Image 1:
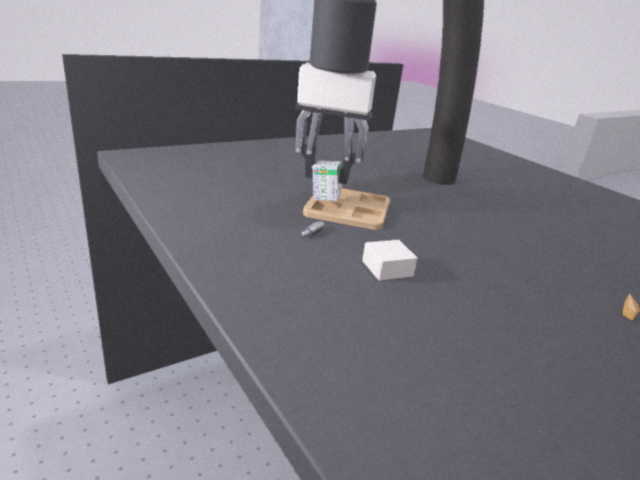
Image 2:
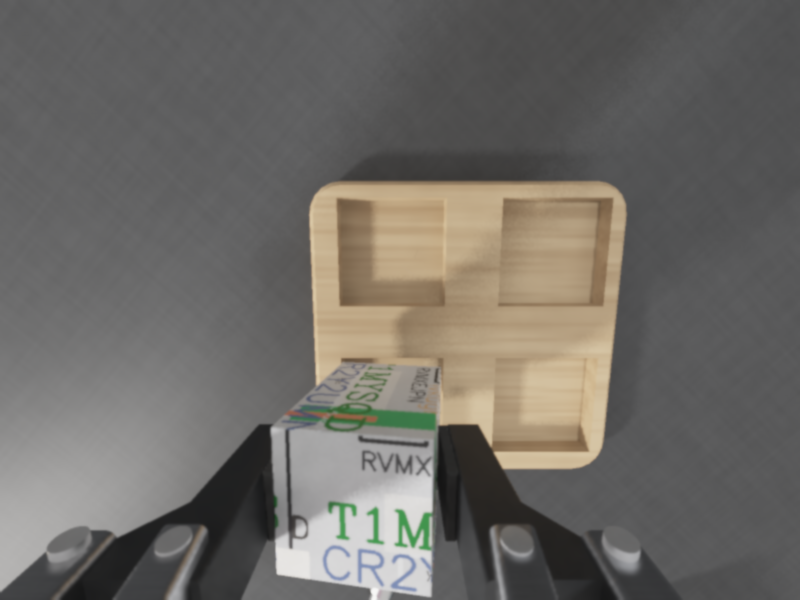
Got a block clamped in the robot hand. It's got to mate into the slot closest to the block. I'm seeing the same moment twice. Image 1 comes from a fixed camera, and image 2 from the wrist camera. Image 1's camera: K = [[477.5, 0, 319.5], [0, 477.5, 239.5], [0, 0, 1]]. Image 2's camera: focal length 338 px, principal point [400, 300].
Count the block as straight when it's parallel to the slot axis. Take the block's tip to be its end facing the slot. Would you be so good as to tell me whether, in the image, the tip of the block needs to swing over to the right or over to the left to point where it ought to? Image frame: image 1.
It needs to swing 7.9° over to the left.
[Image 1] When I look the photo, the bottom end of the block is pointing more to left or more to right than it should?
right
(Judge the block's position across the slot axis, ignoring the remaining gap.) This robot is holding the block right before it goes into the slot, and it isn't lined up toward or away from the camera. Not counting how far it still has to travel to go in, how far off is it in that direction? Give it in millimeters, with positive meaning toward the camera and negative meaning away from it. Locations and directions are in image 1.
-4 mm
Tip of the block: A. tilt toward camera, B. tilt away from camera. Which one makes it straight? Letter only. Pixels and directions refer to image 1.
B
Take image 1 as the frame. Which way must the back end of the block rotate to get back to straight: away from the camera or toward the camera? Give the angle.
Toward the camera, 4.4°
